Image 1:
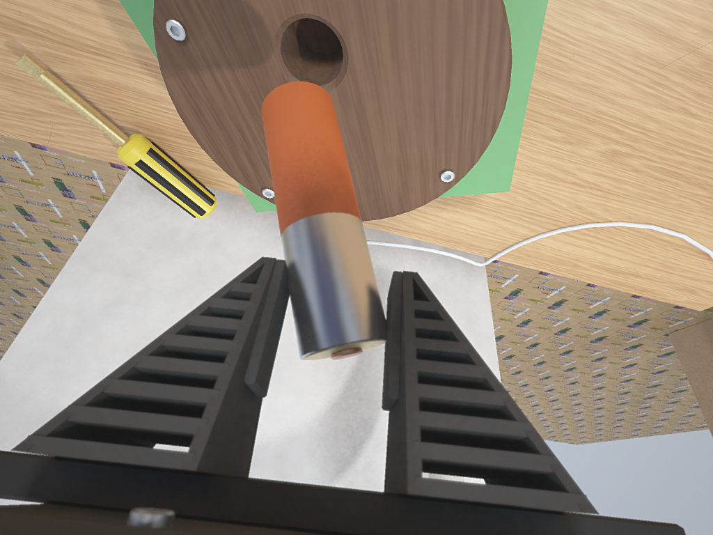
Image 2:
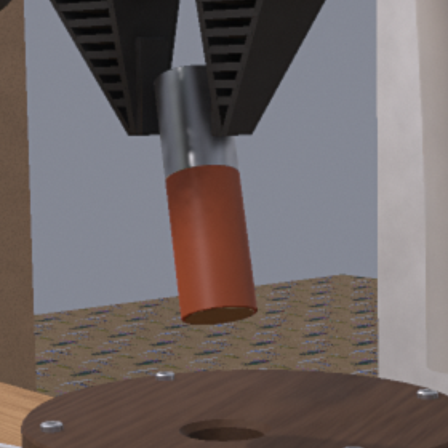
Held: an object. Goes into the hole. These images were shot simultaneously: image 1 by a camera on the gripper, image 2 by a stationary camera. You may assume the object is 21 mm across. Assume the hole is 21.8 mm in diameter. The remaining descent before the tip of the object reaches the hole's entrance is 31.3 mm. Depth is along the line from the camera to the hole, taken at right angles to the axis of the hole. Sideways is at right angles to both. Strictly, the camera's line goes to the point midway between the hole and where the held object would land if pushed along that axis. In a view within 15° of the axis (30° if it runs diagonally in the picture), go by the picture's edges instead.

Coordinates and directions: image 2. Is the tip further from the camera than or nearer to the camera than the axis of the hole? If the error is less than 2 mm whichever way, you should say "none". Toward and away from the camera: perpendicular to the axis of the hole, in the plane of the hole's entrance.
none
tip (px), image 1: (298, 110)
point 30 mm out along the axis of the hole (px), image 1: (294, 108)
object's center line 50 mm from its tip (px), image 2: (198, 144)
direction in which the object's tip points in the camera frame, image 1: [-0.21, -0.92, 0.32]
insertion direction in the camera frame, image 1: [0.09, -0.83, 0.55]
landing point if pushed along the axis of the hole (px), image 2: (221, 428)
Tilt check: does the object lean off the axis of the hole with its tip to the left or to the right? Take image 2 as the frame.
right
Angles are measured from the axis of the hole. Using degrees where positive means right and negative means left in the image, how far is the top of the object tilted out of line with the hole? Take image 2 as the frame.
-6°
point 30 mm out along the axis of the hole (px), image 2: (223, 321)
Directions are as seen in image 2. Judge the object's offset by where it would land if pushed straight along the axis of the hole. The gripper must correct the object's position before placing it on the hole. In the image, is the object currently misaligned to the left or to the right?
To the left
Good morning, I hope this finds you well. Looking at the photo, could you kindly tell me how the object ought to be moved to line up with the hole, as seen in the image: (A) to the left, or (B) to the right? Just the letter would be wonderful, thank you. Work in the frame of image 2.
B
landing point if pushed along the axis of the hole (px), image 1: (315, 57)
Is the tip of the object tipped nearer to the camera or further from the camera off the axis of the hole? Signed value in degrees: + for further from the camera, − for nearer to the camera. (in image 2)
-22
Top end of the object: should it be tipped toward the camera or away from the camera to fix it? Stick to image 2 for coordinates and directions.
toward
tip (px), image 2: (219, 316)
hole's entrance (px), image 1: (311, 57)
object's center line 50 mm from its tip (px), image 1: (329, 269)
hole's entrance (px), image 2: (225, 429)
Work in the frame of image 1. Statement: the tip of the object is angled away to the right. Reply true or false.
false
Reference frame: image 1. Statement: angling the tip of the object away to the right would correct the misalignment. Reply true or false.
true
